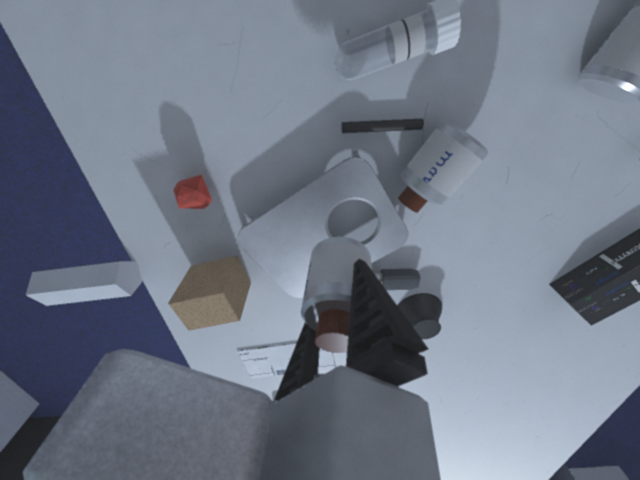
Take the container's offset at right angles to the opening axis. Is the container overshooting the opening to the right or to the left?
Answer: left

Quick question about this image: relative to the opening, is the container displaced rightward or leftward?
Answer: It's displaced leftward.

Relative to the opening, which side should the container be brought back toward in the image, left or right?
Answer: Right

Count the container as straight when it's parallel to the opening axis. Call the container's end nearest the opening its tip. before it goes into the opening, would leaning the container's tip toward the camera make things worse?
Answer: yes

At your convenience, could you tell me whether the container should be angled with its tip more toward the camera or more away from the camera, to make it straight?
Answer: Away

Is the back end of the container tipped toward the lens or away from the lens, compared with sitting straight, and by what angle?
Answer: Away from the lens, 8°

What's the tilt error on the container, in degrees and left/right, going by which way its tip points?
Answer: 9° right

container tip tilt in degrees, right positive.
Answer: 9

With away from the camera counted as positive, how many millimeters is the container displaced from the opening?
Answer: -5.1 mm

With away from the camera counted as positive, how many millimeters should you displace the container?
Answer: 5.1 mm
